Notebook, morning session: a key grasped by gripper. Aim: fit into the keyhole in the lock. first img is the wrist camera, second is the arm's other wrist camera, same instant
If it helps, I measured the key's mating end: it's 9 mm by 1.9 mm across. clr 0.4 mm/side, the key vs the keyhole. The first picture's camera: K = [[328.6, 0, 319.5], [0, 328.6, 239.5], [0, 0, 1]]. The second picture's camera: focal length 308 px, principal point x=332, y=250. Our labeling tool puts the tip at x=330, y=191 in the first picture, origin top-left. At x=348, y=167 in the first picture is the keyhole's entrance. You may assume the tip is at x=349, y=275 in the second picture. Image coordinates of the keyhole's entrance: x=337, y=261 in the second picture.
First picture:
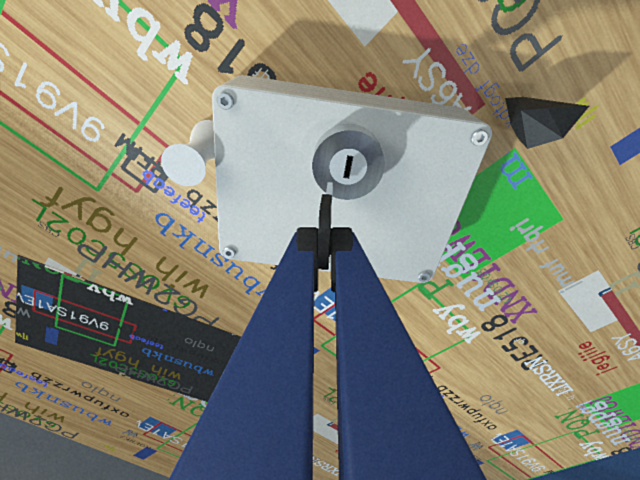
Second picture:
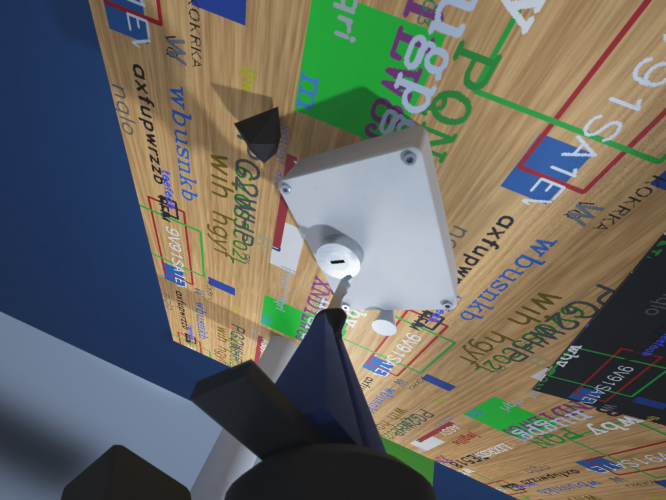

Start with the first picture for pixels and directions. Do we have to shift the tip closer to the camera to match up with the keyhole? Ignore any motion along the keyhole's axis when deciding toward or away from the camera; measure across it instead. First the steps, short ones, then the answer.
The first picture: tip at x=330, y=191, keyhole at x=348, y=167
The second picture: tip at x=349, y=275, keyhole at x=337, y=261
Let g be the gap along the axis, d the offset away from the first picture's camera, and s the offset to the right in the first picture
s ≈ -7.6 mm
In the first picture it looks 8.3 mm out along the axis: 0.36 g + 0.93 d + 0.07 s = 8.3
In the second picture it looks 4.5 mm out along the axis: 0.72 g - 0.54 d - 0.43 s = 4.5
Solving: g = 6.8 mm, d = 6.8 mm
Answer: yes
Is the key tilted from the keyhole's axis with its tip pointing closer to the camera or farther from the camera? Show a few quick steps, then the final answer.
If it were straight, the key would be seen about 25° from end-on
It's seen about 20° from end-on
Its tail end leans 25 - 20 = 5° closer to the camera, so its tip points farther from the camera
Answer: farther
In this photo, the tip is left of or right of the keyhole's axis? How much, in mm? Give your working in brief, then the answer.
Tip at x=330, y=191, keyhole at x=348, y=167
Gap along the axis ≈ 6.9 mm
Pushed straight in, it lands at x=330, y=184
Its miss has a component of 18.6 px left
Scale that way ≈ 2.45 px/mm
Offset = 18.6 / 2.45 = 7.6 mm
Answer: left, 7.6 mm
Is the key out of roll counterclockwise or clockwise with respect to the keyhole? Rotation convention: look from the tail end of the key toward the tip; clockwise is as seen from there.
counterclockwise
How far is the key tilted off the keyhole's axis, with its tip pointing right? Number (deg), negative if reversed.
2
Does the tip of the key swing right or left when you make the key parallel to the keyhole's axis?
left
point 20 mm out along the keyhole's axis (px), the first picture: x=350, y=187
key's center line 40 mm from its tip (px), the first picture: x=324, y=237
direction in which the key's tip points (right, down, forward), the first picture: [0.07, -0.47, 0.88]
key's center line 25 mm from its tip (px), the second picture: x=334, y=308
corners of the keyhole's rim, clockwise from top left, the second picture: x=329, y=260, x=343, y=259, x=345, y=262, x=331, y=264
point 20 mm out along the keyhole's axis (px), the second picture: x=327, y=284
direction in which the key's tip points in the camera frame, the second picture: [0.37, -0.67, 0.64]
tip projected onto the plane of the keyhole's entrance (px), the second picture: x=352, y=268
